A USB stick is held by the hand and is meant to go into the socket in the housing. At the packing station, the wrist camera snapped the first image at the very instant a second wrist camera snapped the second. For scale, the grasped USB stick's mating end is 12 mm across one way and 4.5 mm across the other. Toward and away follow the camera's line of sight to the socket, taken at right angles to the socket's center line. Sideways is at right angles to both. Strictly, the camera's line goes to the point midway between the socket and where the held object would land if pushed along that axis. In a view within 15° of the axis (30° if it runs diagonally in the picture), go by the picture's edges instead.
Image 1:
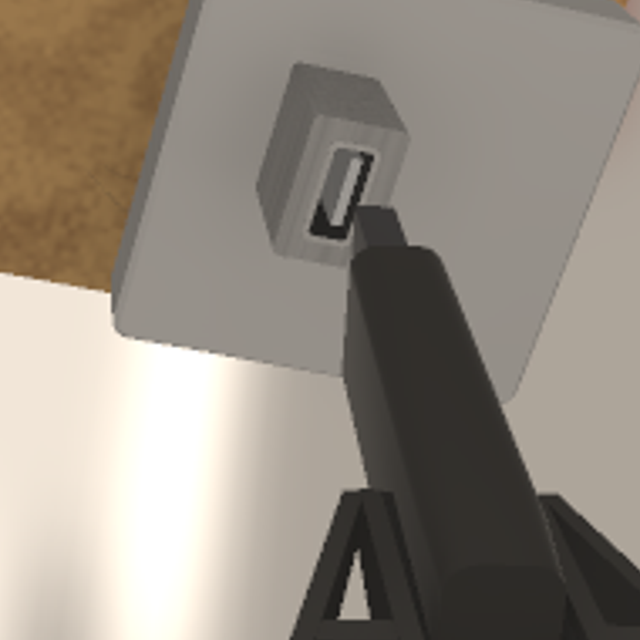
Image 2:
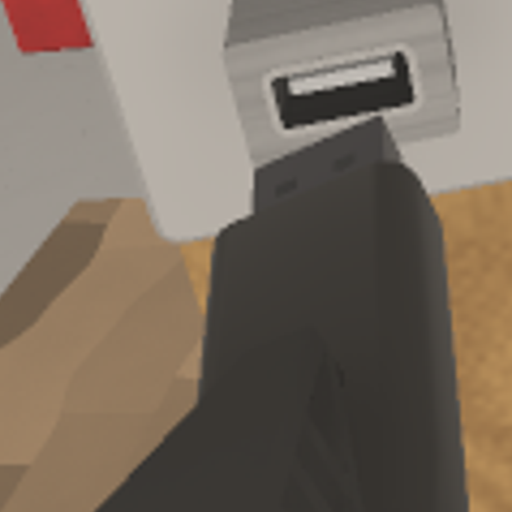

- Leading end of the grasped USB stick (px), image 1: (371, 252)
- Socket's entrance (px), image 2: (343, 91)
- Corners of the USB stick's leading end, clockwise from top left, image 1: (354, 204), (394, 205), (387, 298), (347, 297)
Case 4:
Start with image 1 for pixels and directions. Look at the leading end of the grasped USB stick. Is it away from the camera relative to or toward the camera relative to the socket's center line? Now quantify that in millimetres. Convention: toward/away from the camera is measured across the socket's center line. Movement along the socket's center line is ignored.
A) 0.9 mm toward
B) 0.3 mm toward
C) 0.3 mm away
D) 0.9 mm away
A
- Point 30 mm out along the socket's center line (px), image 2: (337, 253)
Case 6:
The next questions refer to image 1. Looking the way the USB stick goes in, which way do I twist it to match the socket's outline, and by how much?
Clockwise, 13°
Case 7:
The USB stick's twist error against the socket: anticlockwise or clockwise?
The twist error is anticlockwise.
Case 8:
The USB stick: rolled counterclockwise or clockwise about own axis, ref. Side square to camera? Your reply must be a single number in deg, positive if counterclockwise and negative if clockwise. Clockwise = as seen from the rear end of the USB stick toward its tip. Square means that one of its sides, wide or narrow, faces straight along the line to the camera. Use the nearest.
-19
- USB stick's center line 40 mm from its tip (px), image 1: (457, 529)
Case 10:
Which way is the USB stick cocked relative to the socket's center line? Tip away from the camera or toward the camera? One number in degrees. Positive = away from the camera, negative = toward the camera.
2
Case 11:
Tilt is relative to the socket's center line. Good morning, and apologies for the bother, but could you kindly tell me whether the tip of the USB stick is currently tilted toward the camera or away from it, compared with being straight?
Away
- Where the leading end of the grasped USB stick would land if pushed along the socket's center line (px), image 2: (330, 92)
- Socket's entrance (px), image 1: (341, 194)
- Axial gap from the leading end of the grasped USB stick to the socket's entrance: 14.1 mm
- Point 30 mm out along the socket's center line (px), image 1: (404, 352)
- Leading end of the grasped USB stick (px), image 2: (327, 162)
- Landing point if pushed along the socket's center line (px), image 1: (344, 186)
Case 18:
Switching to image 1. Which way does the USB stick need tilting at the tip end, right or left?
Left
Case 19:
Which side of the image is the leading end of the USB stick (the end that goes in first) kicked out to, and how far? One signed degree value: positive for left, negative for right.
-3°
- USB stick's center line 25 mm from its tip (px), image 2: (326, 334)
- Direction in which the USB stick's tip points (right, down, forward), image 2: [-0.01, -0.69, 0.72]
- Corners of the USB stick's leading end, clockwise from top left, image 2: (252, 168), (380, 112), (402, 156), (277, 209)
